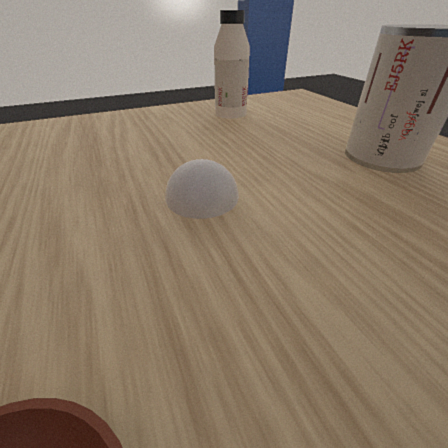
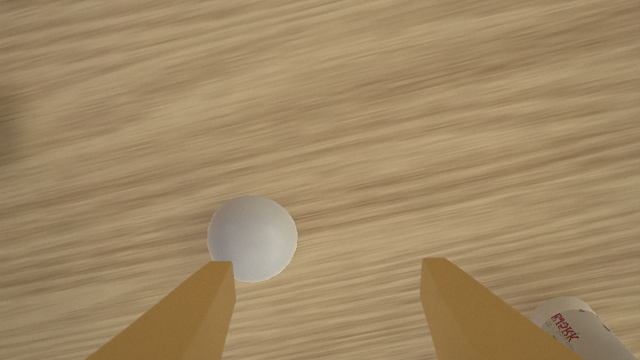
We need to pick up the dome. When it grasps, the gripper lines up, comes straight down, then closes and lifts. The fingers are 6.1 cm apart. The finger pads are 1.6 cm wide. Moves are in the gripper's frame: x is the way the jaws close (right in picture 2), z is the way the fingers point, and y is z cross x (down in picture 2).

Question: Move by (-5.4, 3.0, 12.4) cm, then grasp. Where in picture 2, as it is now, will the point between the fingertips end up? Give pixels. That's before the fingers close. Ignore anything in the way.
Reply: (236, 209)

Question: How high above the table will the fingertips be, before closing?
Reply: 1.8 cm

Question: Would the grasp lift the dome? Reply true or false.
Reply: false

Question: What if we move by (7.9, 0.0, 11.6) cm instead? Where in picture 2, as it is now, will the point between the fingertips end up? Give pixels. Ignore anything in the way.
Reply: (464, 163)

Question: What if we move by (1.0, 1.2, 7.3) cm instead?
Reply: (345, 217)

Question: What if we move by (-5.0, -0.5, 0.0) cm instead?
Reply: (172, 268)
